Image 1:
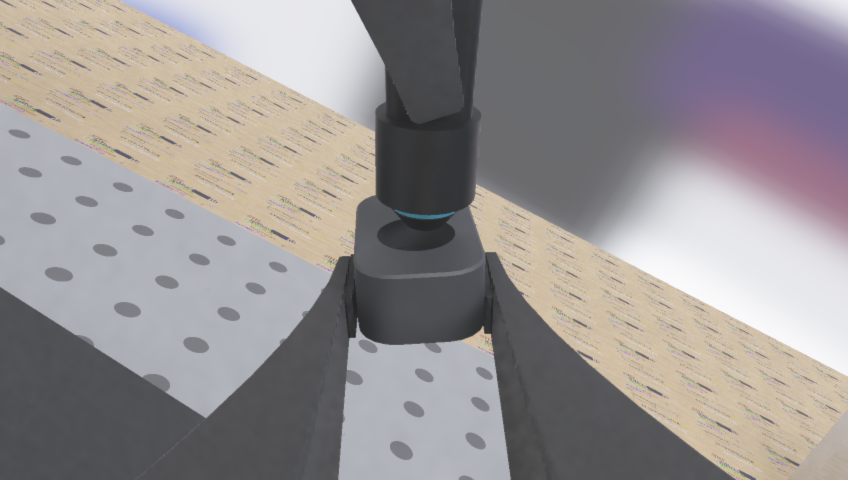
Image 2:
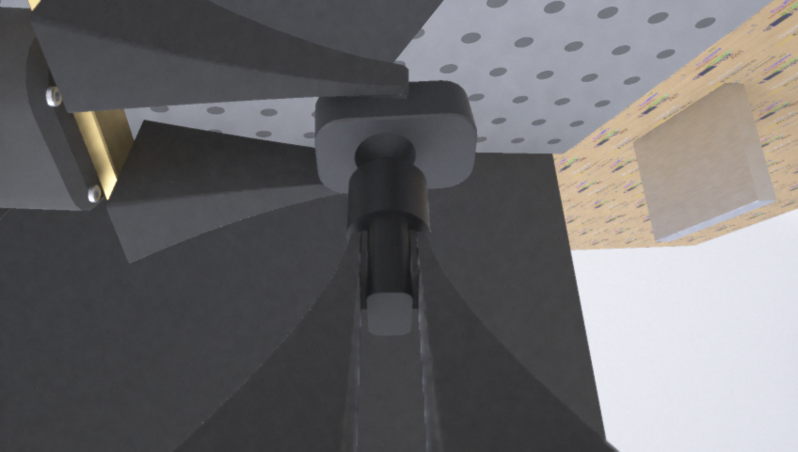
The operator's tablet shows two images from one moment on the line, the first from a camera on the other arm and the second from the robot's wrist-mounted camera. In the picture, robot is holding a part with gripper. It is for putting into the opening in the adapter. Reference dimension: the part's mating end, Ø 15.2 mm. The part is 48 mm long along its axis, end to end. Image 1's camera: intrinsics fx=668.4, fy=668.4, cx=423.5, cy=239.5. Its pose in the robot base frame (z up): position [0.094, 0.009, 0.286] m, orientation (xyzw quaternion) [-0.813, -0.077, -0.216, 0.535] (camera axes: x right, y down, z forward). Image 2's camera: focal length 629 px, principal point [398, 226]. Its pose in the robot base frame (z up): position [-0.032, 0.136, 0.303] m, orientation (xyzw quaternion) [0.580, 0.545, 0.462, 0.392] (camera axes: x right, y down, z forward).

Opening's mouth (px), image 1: [416, 233]
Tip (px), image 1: [424, 221]
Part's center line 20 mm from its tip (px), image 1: [427, 134]
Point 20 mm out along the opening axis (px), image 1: [413, 146]
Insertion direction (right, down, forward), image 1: [0.03, 0.90, 0.43]
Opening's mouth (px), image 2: [385, 157]
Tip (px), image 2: [387, 168]
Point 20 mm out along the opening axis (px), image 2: [391, 207]
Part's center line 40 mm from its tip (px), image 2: [389, 287]
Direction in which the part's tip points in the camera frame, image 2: [-0.02, -0.77, 0.64]
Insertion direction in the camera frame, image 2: [-0.09, -0.73, 0.68]
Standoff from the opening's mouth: 2.7 mm
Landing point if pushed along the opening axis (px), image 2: [386, 162]
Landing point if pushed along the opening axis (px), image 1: [424, 232]
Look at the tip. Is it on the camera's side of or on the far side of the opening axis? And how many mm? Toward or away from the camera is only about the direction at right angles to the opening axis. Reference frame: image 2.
Far side, 1.9 mm
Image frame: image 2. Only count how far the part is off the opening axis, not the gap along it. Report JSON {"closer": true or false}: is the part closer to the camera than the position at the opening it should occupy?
{"closer": false}
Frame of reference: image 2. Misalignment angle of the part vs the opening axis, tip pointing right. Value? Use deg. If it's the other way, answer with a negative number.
4
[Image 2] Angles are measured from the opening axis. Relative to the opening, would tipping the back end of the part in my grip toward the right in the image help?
Yes
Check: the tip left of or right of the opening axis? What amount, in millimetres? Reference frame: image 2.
Right, 0.3 mm
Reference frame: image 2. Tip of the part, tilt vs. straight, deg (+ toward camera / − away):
3°
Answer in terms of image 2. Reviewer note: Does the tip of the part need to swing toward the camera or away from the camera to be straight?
The tip needs to swing 3° away from the camera.
